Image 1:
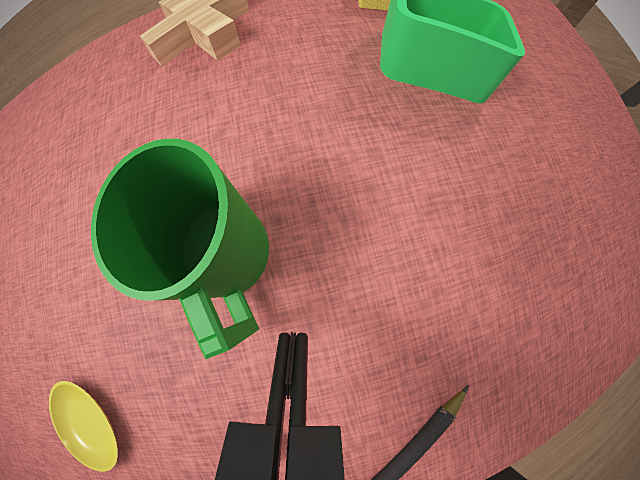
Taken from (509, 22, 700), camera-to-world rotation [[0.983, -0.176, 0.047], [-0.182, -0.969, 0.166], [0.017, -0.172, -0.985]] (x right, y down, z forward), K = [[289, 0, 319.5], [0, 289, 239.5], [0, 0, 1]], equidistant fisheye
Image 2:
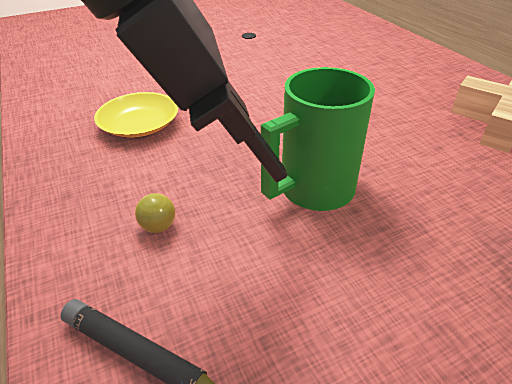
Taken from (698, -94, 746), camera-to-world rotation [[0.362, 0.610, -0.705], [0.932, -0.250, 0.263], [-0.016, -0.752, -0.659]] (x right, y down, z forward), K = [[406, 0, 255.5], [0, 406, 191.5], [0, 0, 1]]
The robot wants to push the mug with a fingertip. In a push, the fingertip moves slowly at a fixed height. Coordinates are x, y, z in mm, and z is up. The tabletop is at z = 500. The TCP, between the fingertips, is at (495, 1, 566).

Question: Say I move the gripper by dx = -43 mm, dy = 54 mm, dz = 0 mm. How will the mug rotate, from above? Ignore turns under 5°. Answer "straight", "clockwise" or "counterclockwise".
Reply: straight

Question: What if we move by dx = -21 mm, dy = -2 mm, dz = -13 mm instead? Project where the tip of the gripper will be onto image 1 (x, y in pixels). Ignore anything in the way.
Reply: (255, 345)

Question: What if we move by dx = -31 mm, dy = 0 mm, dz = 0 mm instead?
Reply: (230, 349)
